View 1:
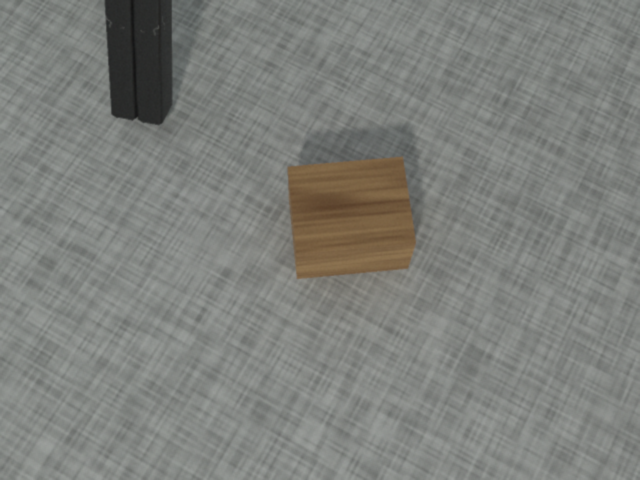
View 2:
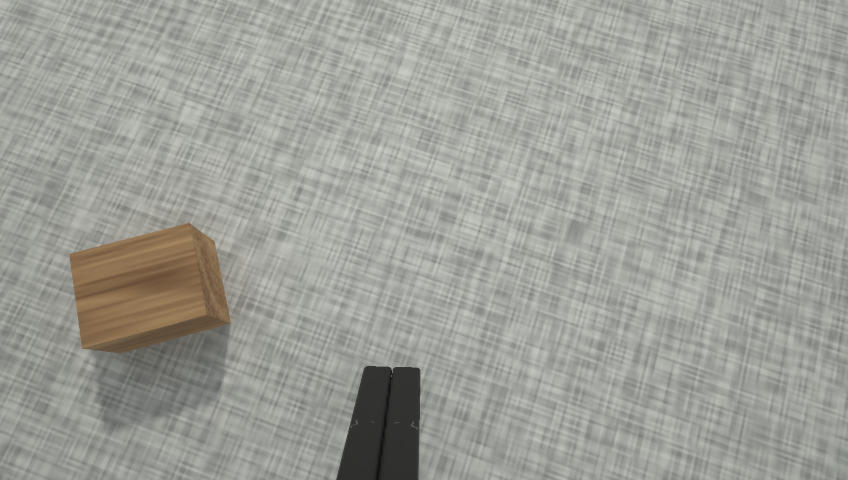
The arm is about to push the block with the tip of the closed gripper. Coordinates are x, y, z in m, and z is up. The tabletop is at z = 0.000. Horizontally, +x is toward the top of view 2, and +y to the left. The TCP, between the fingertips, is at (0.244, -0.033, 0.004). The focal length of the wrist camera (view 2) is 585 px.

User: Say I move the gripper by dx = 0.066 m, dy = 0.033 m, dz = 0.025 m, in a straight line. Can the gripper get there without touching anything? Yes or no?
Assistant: Yes

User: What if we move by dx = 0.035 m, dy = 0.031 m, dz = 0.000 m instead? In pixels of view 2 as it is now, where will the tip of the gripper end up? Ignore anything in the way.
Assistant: (287, 260)
